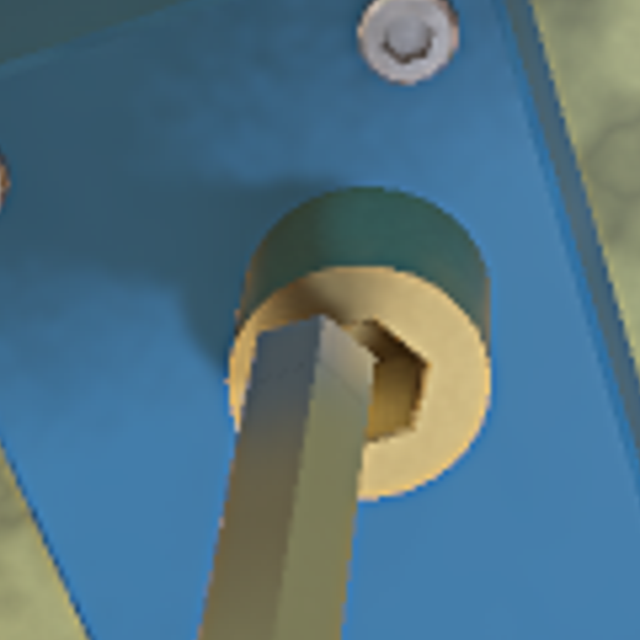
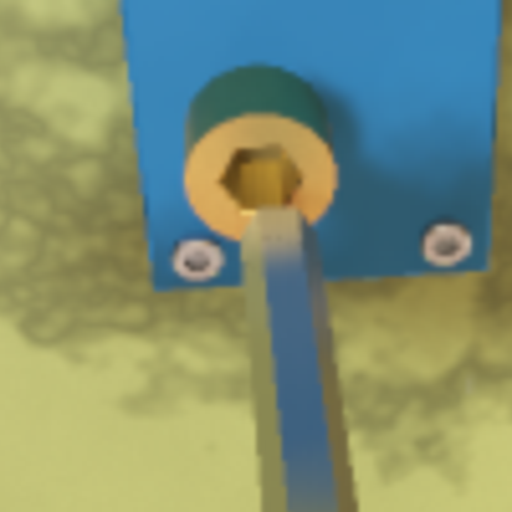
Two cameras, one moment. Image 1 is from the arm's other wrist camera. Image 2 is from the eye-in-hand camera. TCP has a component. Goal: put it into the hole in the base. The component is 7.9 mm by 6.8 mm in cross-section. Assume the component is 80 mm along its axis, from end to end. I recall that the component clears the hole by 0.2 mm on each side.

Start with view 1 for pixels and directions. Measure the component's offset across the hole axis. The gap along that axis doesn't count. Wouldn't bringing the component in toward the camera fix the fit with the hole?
No

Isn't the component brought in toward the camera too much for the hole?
Yes

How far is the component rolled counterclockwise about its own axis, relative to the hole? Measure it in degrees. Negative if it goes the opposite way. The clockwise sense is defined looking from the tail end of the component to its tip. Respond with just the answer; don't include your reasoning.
-1
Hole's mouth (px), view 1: (358, 385)
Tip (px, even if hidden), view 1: (309, 370)
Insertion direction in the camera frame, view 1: [0.14, -0.64, 0.76]
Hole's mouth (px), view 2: (260, 180)
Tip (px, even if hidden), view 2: (278, 232)
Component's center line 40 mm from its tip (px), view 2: (310, 508)
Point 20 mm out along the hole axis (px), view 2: (268, 297)
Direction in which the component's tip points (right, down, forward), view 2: [-0.11, -0.60, 0.79]
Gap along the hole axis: 4.1 mm
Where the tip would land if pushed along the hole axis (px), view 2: (276, 210)
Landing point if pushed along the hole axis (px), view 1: (313, 337)
